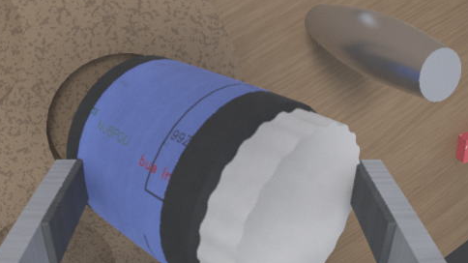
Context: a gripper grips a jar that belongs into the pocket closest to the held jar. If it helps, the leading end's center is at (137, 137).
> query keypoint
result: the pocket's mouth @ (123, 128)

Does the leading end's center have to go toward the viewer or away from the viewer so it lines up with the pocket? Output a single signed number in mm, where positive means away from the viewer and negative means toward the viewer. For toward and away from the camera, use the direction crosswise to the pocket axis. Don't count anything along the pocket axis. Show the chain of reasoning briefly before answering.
Leading end at (137, 137), pocket at (123, 128)
Gap along the axis ≈ 21.6 mm
Pushed straight in, it lands at (130, 117)
Its miss has a component of 8.9 px toward the viewer
Scale that way ≈ 2.17 px/mm
Offset = 8.9 / 2.17 = 4.1 mm
Answer: 4.1

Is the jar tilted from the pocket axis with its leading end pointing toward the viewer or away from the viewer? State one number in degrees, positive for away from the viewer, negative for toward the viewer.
-8

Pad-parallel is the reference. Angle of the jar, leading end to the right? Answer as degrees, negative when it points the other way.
-46

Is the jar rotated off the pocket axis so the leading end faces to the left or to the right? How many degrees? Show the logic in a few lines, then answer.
Leading end at (137, 137)
50 mm back along its center line: (233, 187)
If it were straight, that would be at (158, 204)
The difference has a component of 79.0 px to the right
At about 3.29 px/mm, that's 79.0 / 3.29 = 24.0 mm
Its tail end leans asin(24.0 / 50) = 29° that way, so its leading end points to the left
Answer: 29 degrees left
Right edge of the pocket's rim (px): (196, 107)
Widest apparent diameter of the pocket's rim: 152 px
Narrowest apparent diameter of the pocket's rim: 140 px
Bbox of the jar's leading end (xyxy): [68, 59, 194, 209]
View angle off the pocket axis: 23 degrees
